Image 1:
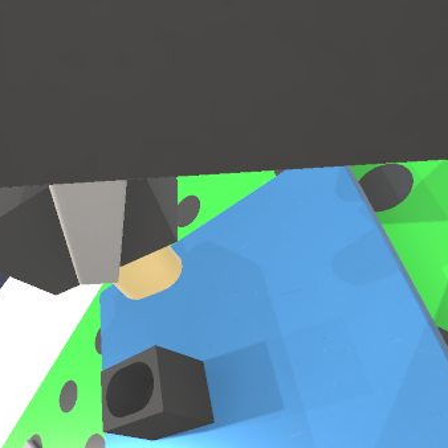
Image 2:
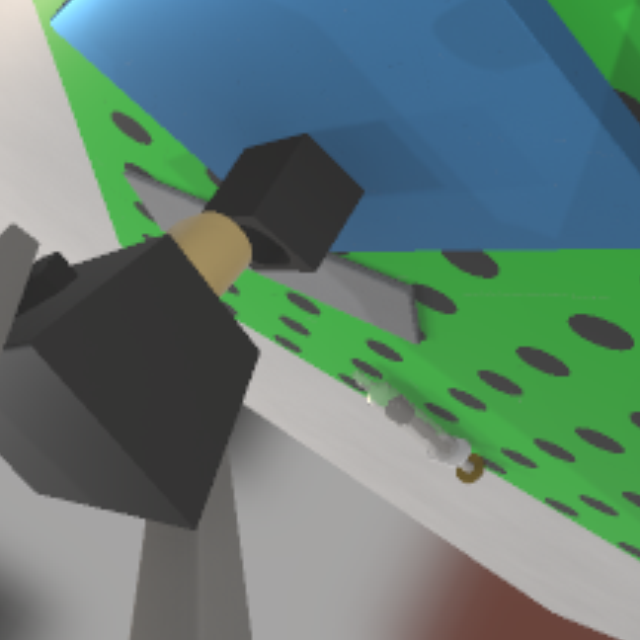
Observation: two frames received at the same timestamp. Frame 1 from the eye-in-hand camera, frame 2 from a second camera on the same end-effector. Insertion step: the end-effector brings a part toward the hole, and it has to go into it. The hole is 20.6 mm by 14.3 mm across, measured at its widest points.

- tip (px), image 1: (153, 278)
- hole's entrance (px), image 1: (128, 389)
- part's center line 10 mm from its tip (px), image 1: (131, 255)
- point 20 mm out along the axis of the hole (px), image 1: (73, 375)
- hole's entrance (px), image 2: (253, 245)
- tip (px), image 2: (213, 242)
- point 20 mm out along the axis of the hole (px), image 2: (203, 322)
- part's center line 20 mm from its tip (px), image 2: (138, 321)
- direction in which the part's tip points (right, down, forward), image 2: [0.56, -0.64, 0.53]
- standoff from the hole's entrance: 14 mm
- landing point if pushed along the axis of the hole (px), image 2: (256, 176)
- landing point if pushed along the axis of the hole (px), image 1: (189, 294)
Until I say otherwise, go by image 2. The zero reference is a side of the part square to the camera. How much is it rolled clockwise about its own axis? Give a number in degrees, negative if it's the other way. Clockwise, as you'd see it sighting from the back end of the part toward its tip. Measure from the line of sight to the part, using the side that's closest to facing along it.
+18
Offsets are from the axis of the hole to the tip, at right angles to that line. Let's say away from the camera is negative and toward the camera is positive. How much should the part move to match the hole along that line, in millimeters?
-33 mm
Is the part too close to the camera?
Yes.
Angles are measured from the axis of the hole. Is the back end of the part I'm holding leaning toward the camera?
Yes.
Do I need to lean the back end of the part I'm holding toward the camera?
No.
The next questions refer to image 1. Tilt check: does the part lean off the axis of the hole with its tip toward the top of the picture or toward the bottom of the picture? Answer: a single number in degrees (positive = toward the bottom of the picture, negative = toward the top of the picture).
+18
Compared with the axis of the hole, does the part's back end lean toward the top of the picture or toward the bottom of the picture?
up
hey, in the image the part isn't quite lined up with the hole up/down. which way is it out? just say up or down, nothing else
up
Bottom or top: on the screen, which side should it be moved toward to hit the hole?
bottom
